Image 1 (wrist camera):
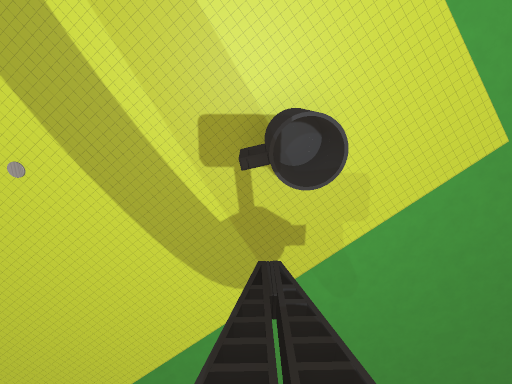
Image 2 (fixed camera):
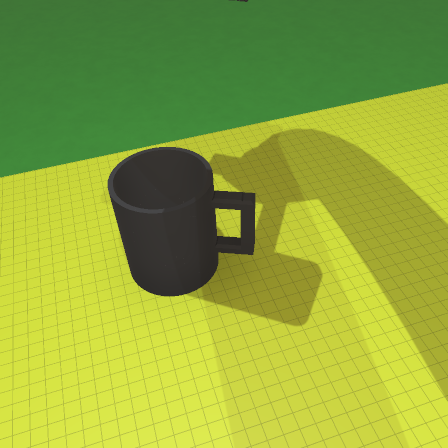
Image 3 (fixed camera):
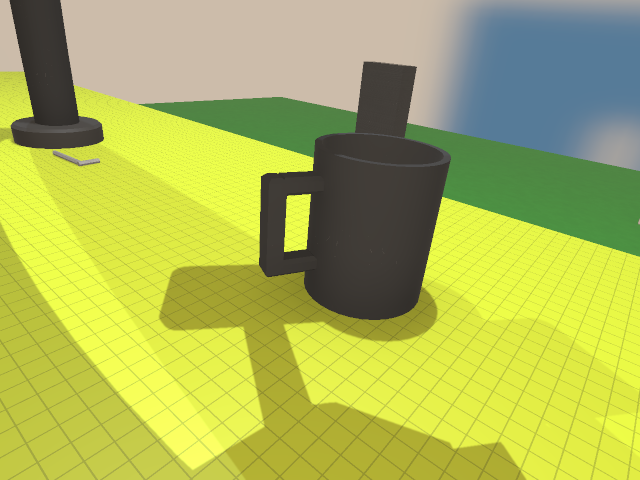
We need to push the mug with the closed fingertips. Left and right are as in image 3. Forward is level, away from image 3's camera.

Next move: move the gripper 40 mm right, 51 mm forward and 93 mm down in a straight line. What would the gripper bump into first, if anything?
Nothing
